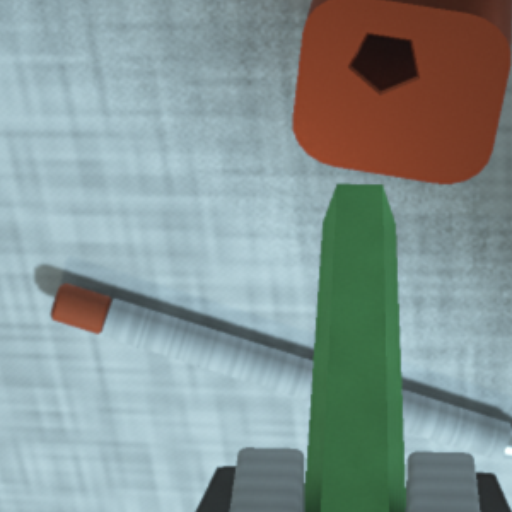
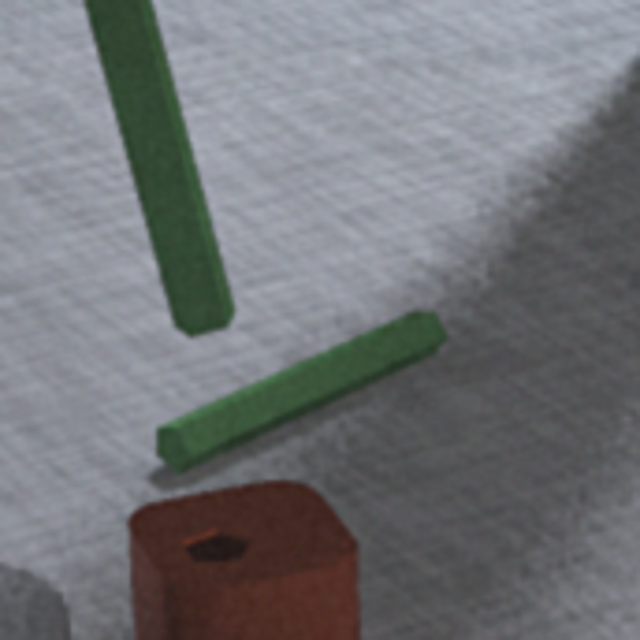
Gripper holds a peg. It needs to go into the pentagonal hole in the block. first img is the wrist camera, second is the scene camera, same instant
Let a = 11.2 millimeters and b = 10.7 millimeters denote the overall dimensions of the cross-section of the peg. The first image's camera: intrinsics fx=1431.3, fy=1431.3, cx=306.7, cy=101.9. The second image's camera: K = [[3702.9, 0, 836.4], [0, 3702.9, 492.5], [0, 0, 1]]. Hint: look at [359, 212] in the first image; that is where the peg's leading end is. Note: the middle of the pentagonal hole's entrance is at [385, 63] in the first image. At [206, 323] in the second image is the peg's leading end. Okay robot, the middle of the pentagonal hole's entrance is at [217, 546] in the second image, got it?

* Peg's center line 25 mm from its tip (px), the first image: [358, 294]
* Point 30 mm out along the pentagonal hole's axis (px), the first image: [368, 157]
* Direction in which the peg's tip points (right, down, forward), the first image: [0.04, -0.38, 0.92]
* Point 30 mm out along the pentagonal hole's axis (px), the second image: [209, 398]
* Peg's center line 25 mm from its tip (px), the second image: [171, 194]
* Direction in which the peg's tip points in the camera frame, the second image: [0.17, 0.87, 0.46]
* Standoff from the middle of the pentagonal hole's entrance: 45 mm
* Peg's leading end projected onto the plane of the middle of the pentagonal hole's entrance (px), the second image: [217, 546]
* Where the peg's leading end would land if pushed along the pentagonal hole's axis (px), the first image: [385, 64]
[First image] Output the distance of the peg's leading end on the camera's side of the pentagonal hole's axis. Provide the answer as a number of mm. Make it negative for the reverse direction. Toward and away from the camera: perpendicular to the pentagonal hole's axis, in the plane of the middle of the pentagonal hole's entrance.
0
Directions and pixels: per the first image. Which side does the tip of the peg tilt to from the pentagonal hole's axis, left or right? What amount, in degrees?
Left, 4°
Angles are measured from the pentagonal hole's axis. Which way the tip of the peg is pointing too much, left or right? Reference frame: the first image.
It points too much to the left.
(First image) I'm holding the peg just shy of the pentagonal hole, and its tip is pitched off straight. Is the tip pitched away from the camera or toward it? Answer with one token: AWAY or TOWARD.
AWAY
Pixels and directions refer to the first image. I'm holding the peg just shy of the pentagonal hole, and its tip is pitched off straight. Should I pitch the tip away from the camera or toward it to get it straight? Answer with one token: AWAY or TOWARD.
TOWARD
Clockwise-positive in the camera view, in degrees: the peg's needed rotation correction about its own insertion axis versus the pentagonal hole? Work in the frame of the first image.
7°
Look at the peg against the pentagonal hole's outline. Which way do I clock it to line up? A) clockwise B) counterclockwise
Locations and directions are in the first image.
A
